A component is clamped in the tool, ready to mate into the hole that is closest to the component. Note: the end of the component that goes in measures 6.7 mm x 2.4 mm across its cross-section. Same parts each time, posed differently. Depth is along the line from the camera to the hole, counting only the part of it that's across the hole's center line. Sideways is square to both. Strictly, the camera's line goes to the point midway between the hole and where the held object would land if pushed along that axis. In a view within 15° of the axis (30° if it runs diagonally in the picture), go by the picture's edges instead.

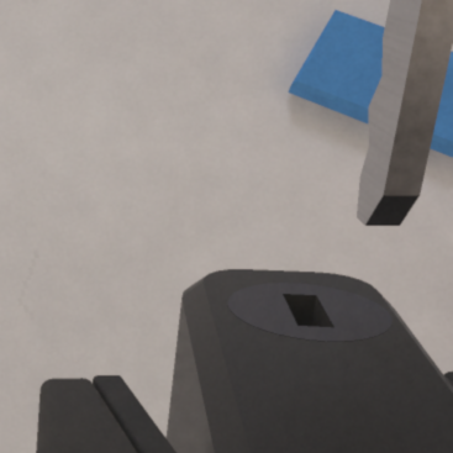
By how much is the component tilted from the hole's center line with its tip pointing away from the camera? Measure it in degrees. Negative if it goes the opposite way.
0

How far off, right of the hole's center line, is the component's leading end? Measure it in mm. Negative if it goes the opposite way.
4

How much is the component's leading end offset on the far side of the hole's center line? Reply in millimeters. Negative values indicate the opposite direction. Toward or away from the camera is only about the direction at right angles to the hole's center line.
-4

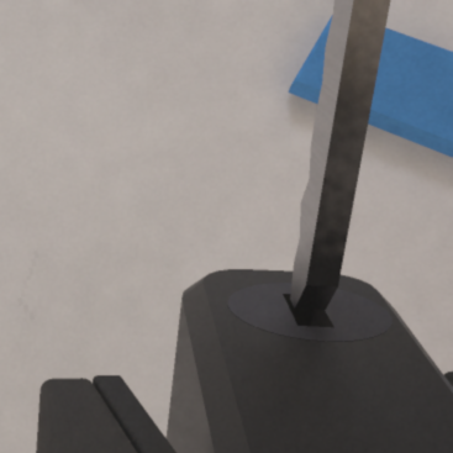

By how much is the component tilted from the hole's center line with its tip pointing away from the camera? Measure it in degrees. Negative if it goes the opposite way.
0

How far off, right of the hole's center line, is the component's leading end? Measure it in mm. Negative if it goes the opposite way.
0

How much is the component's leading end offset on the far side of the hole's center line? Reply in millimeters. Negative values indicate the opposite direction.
0

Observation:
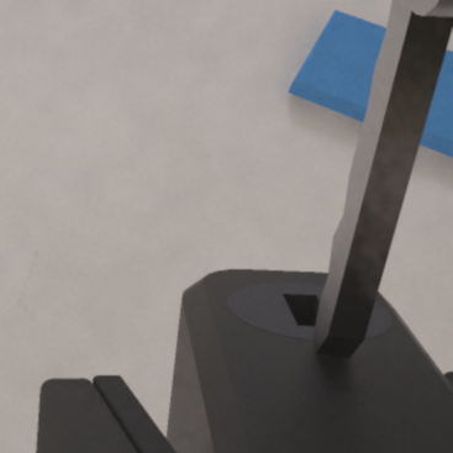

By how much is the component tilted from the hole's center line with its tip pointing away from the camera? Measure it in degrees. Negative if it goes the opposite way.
6

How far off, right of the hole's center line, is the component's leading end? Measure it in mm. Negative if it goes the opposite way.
2

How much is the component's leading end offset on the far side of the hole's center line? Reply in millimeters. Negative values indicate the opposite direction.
-8

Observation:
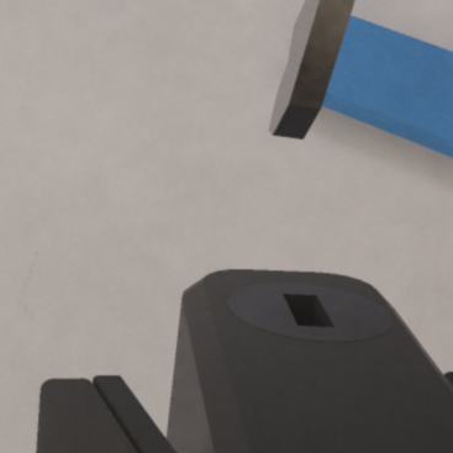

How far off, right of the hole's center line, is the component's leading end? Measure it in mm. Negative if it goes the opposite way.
-4

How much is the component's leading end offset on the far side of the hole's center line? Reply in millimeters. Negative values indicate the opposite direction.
2

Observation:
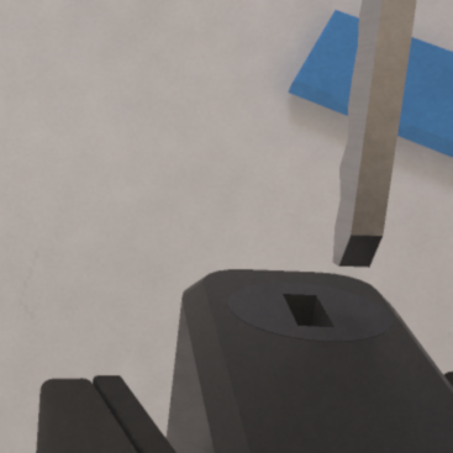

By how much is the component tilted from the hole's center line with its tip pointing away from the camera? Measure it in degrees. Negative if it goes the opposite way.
-10

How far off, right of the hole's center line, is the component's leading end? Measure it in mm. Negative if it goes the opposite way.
3

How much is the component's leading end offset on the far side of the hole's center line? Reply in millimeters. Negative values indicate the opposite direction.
4

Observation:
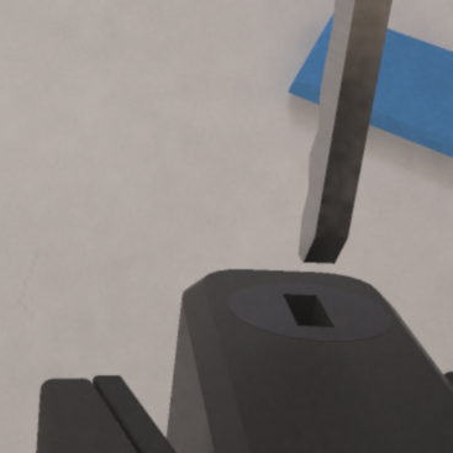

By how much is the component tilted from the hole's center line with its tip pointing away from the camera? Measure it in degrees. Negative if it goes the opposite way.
0

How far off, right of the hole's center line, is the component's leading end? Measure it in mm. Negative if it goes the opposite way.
0

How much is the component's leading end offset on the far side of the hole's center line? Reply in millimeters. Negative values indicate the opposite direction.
0
